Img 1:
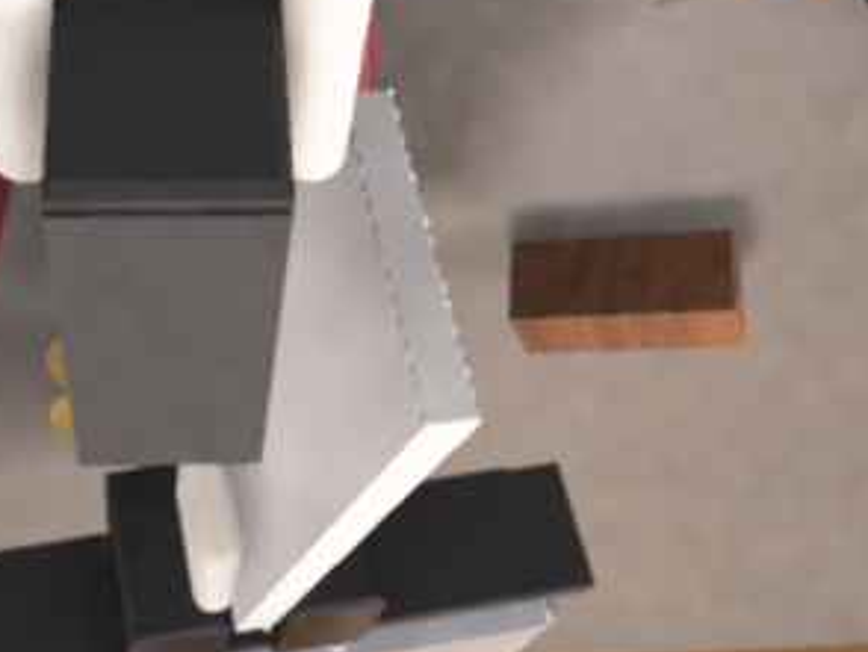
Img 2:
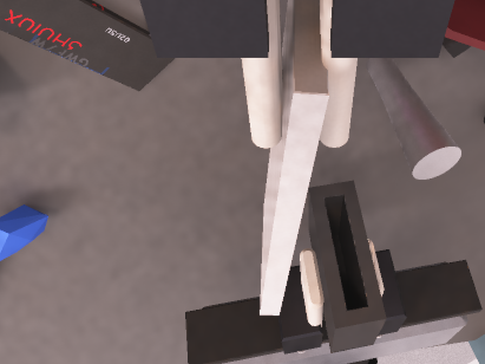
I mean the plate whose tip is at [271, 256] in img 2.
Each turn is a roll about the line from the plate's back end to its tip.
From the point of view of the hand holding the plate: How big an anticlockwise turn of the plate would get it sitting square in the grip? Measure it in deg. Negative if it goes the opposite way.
0
